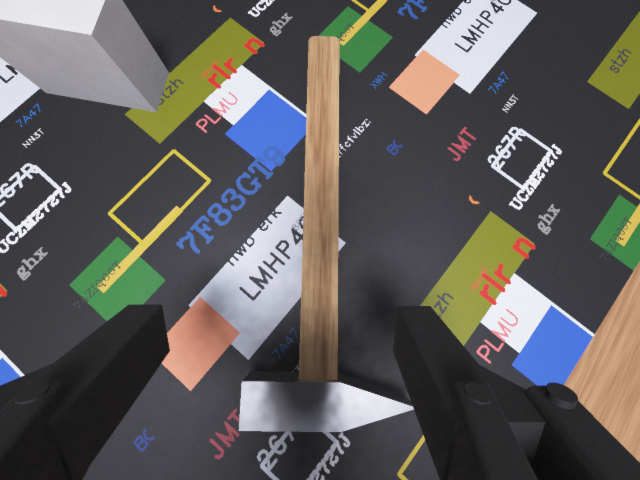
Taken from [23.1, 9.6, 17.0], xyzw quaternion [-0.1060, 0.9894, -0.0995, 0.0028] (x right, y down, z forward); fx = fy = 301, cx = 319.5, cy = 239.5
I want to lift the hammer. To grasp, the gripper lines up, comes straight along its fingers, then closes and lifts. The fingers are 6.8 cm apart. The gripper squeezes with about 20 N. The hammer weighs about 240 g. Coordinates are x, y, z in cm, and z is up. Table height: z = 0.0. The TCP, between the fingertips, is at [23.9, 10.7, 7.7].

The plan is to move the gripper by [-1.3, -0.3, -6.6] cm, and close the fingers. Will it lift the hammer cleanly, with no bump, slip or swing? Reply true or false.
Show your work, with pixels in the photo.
Open fingertips: [255, 316] and [387, 316]
Their height above the table: 1.1 cm
Way in: clear.
The fingers overlap it by 1.0 cm from their tips.
Width at the pads: 1.8 cm
Once gripped, the pads press on it head-on.
Weight: about 240 g
Center of mass: [313, 367]
The pads can hold that.
Answer: true

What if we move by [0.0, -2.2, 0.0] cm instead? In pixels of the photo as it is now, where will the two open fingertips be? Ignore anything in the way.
[188, 257] and [406, 259]

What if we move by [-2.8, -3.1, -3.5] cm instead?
[292, 262] and [450, 263]
